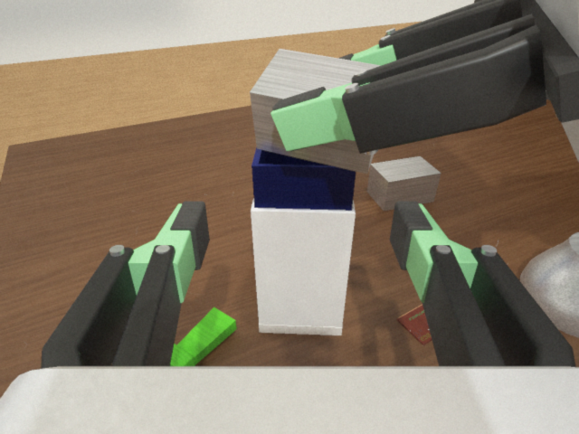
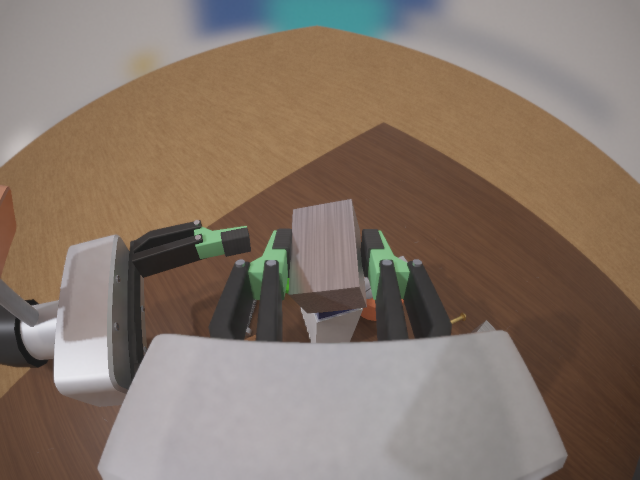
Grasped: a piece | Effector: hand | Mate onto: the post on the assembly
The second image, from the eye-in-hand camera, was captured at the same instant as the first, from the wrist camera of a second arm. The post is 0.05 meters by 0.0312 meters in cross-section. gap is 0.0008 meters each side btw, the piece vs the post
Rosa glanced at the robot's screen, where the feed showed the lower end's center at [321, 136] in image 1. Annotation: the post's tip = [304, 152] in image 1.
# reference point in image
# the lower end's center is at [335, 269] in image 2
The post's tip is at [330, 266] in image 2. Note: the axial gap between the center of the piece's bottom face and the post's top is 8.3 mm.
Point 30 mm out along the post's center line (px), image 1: [305, 93]
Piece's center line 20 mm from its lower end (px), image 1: [322, 103]
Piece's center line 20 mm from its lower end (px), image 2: [327, 254]
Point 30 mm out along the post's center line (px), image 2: [332, 238]
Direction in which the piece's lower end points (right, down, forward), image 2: [0.26, 0.52, 0.81]
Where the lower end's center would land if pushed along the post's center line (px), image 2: [334, 276]
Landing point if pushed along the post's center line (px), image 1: [320, 152]
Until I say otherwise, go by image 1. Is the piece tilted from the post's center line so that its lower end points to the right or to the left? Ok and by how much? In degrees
0.5° right
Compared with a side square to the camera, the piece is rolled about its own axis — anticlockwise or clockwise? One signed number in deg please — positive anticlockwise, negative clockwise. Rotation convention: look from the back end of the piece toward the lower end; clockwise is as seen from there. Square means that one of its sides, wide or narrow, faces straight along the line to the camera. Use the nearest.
-15.3
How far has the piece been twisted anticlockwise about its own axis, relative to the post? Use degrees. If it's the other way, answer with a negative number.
-17.3
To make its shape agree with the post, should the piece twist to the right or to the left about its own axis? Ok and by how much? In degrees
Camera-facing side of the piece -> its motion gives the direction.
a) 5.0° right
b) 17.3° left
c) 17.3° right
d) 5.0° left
c
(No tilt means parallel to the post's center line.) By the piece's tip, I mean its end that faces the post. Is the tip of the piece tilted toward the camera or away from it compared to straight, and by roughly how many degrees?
Away from the camera, 16.9°
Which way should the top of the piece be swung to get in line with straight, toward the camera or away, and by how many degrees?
Away from the camera, 16.9°
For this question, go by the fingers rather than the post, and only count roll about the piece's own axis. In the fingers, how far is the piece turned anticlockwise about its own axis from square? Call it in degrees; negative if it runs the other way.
0.5
